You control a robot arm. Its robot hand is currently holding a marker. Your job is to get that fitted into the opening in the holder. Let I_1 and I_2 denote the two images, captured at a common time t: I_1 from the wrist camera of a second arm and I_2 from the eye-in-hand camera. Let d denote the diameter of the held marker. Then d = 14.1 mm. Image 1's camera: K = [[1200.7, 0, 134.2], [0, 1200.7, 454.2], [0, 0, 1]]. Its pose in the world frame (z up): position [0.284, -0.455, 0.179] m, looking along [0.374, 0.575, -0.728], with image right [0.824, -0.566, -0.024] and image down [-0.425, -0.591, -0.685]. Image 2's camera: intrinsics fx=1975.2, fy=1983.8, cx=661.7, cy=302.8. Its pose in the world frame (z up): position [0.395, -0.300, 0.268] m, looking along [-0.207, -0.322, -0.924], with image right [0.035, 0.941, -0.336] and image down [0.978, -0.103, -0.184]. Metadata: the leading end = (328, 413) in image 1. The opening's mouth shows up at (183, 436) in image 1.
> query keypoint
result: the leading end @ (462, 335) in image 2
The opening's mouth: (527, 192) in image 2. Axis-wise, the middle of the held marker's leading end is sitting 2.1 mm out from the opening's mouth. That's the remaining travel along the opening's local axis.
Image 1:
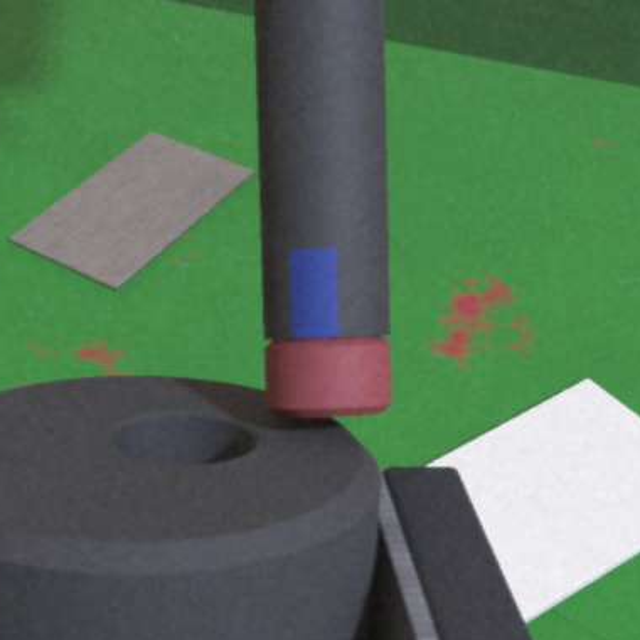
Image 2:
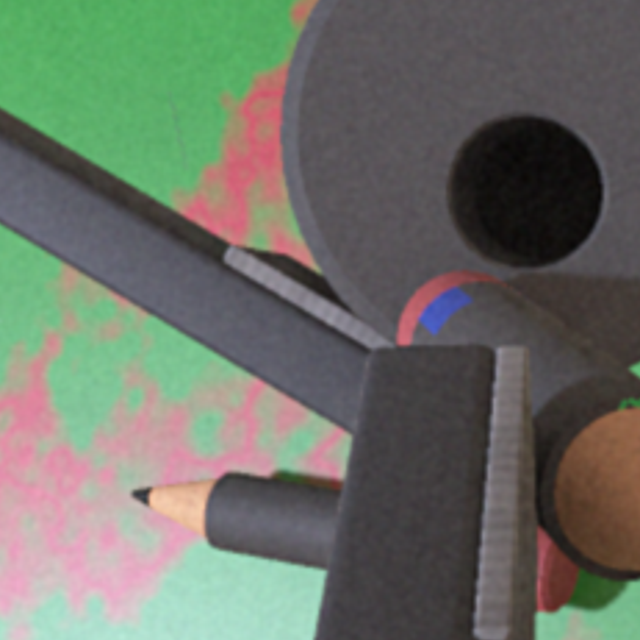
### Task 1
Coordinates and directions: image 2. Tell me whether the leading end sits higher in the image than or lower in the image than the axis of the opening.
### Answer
Lower
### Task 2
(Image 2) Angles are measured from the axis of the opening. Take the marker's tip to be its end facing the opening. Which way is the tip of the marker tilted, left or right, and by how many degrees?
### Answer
Left, 15 degrees
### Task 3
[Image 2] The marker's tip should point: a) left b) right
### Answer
b
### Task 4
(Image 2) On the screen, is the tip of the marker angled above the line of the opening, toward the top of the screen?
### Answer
Yes
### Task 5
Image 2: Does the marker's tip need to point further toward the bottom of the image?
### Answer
Yes
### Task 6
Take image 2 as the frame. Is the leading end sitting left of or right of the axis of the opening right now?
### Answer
Left
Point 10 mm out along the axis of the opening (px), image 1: (185, 350)
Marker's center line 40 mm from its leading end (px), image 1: (319, 50)
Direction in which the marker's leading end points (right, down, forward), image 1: [0.04, 1.00, 0.09]
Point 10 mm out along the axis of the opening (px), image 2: (522, 191)
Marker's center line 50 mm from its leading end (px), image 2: (580, 441)
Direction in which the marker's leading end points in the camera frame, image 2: [-0.29, -0.15, 0.95]
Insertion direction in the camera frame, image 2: [-0.02, -0.05, 1.00]
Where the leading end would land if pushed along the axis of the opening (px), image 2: (464, 334)
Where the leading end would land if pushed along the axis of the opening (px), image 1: (327, 431)
